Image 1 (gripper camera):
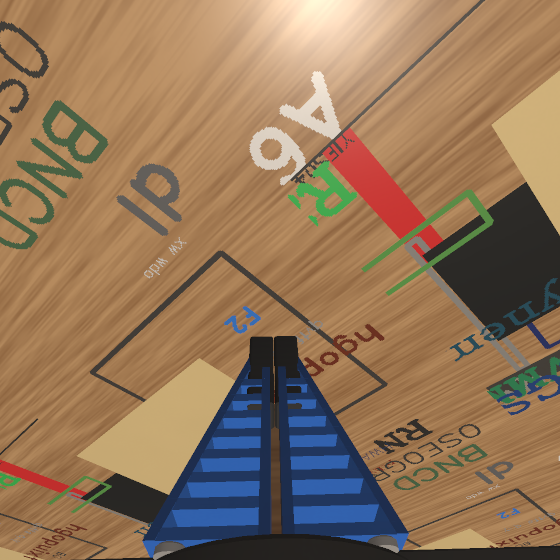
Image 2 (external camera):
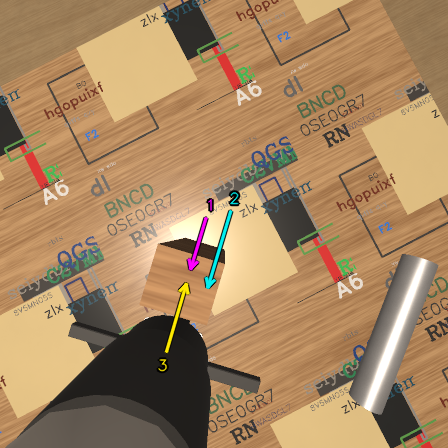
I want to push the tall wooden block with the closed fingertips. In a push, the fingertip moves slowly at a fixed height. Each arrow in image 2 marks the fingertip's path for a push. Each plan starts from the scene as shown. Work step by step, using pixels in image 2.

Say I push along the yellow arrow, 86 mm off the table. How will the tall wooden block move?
Center of mass: [193, 269]
Path: [166, 351] to [186, 284]
The push is 86 mm up, and the edge of the base is 17 mm past the center of mass.
Tipping takes table friction over about 0.2, and most tables have more.
Answer: It starts to tip over.

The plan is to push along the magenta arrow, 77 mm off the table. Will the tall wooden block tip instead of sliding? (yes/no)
Center of mass: [193, 269]
Path: [205, 218] to [190, 268]
The push is 77 mm up, and the edge of the base is 17 mm past the center of mass.
Tipping takes table friction over about 0.2, and most tables have more.
Answer: yes
